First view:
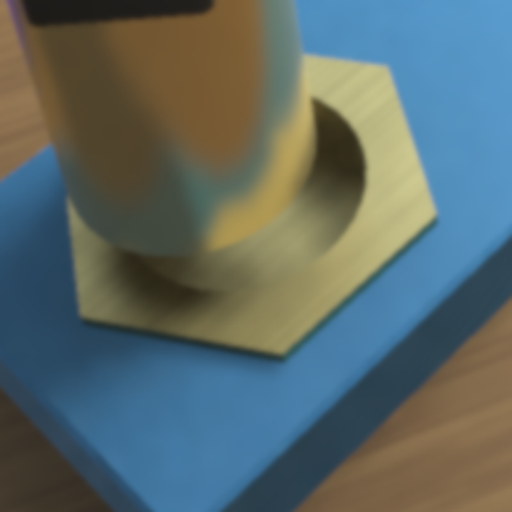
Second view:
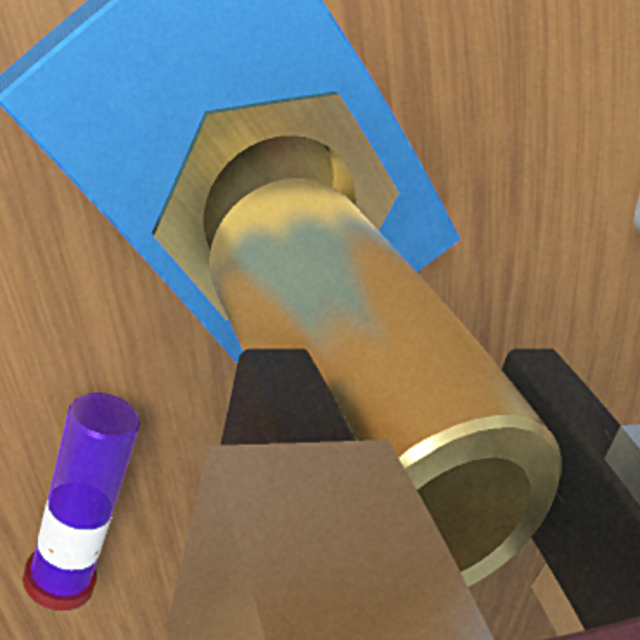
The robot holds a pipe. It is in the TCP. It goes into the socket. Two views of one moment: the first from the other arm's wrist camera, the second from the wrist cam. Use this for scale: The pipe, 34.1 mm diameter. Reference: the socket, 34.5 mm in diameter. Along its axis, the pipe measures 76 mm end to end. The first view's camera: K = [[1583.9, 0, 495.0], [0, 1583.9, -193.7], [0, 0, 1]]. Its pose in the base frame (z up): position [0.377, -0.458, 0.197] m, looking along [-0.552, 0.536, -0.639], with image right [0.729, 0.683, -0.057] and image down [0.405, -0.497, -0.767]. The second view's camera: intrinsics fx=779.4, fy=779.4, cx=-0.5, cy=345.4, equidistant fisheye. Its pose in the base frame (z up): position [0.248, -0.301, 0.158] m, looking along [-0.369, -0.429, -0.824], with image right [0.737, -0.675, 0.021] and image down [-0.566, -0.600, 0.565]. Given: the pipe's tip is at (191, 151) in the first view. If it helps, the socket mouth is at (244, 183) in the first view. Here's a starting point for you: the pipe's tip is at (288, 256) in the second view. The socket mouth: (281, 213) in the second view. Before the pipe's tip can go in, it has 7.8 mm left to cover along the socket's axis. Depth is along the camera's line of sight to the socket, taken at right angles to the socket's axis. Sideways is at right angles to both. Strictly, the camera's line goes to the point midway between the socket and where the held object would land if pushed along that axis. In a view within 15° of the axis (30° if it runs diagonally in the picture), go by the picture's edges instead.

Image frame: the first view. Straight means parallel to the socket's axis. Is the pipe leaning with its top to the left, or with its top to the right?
Top to the right
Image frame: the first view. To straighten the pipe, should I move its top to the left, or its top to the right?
Top to the left
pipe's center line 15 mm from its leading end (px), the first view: (174, 77)
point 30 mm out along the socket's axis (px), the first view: (207, 38)
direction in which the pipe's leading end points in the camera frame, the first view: [0.03, 0.78, 0.62]
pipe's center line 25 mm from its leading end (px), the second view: (331, 319)
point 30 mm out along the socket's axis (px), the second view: (335, 285)
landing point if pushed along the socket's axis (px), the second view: (276, 238)
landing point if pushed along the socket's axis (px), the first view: (201, 186)
